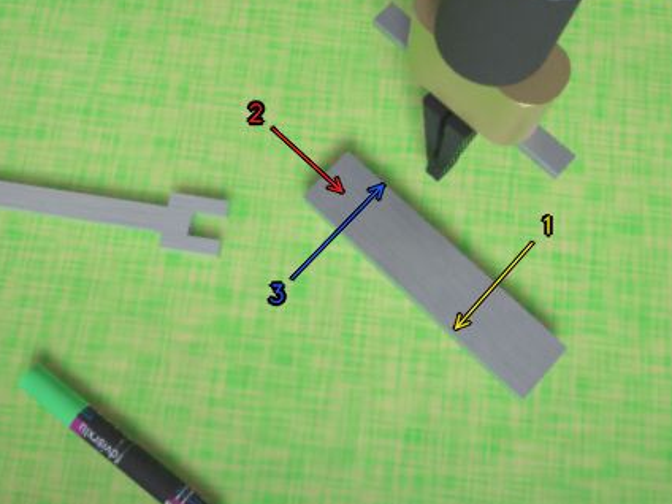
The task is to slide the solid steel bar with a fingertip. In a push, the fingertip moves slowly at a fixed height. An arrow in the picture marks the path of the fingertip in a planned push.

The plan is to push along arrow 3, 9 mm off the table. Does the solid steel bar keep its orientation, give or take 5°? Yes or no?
No
